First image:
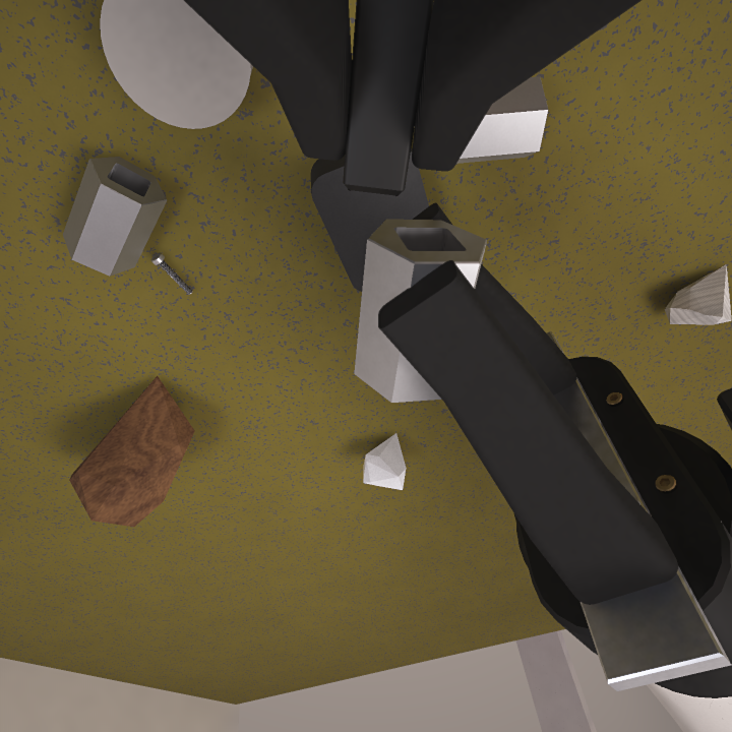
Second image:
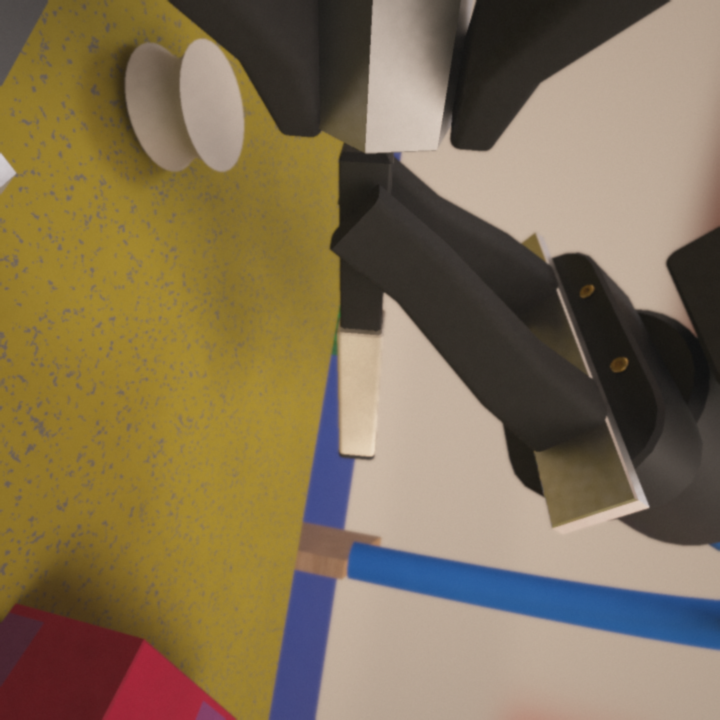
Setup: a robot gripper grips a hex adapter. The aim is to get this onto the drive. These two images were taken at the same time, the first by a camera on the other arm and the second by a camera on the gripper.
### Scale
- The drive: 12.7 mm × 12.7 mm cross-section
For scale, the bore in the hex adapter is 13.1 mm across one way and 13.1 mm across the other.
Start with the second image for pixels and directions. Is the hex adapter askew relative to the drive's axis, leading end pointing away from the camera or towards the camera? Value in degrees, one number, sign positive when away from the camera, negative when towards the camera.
+1.0
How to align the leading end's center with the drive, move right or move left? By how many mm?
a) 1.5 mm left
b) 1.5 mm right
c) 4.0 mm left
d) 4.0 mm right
c
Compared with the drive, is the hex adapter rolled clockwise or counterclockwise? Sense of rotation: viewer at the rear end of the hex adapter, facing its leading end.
clockwise
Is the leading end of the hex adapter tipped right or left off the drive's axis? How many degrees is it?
left, 1.3°
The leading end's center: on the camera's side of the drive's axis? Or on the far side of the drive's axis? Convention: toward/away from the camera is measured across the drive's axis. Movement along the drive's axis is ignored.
camera's side
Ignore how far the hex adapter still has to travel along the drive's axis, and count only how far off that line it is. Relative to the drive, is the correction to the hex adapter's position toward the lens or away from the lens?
Away from the lens
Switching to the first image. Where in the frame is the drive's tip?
[373, 185]
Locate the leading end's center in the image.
[429, 238]
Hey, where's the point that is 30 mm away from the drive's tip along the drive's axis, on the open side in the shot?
[359, 306]
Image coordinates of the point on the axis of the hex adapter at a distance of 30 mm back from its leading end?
[409, 350]
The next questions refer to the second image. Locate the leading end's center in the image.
[386, 128]
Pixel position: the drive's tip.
[367, 145]
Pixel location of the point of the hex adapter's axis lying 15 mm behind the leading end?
[393, 41]
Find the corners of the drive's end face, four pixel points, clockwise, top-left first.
[347, 135], [390, 138], [388, 155], [342, 152]
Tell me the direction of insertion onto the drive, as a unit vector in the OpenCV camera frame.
[-0.02, 0.71, 0.71]
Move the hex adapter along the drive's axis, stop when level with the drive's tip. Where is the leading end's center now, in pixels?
[384, 169]
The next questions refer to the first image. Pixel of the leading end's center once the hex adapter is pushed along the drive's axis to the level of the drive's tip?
[436, 200]
